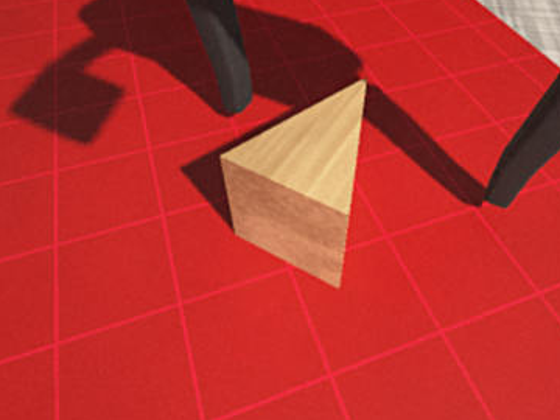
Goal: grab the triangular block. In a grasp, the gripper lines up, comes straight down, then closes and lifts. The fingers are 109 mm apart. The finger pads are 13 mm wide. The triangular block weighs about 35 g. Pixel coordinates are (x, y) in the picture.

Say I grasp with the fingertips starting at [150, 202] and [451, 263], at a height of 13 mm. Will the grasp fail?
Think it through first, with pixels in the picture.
Way in: clear.
The fingers overlap it by 31 mm from their tips.
Width at the pads: 41 mm
Once gripped, the pads press on it head-on.
Weight: about 35 g
Center of mass: [312, 186], 16 mm horizontally from the middle of where it's gripped
The pads can hold that.
Answer: No
